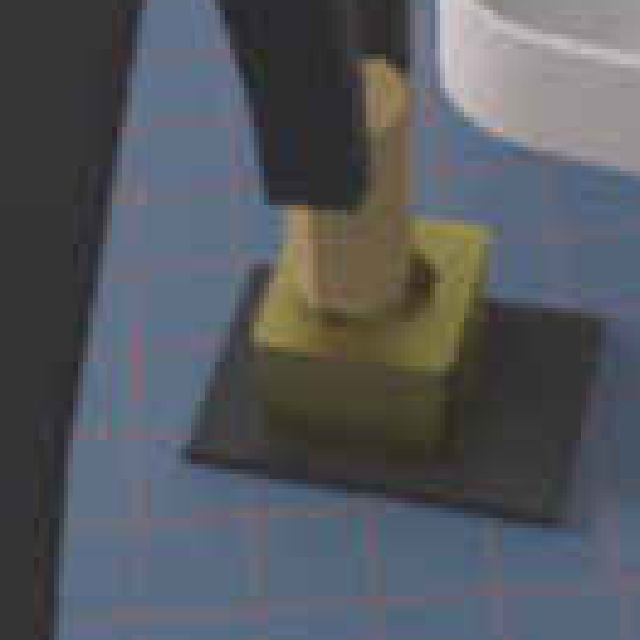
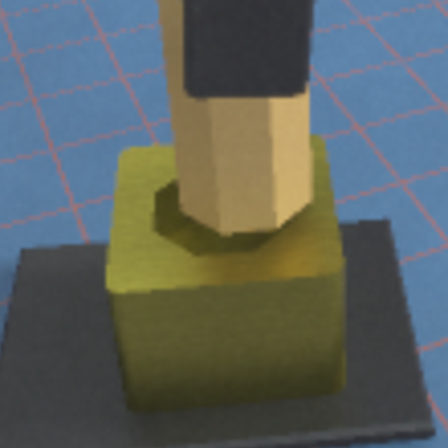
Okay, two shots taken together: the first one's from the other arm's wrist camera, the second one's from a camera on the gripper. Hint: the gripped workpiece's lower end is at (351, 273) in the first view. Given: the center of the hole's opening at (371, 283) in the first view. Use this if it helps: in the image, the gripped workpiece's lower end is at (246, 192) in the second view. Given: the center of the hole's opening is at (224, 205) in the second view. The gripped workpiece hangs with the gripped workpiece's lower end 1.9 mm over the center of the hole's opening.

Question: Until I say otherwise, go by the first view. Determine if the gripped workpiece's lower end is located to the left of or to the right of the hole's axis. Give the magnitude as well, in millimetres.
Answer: 3.2 mm left

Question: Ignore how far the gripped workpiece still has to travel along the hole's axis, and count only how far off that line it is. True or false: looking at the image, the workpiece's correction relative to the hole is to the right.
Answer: True

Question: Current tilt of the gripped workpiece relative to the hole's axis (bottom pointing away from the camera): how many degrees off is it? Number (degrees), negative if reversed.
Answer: 0
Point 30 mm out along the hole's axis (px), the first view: (369, 141)
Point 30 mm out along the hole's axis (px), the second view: (208, 25)
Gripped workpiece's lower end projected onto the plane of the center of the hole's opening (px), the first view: (351, 281)
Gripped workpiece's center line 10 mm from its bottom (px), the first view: (350, 228)
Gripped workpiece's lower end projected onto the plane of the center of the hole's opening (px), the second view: (246, 203)
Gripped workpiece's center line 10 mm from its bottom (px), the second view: (242, 136)
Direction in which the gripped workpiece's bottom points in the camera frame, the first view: [0.10, 0.56, 0.82]
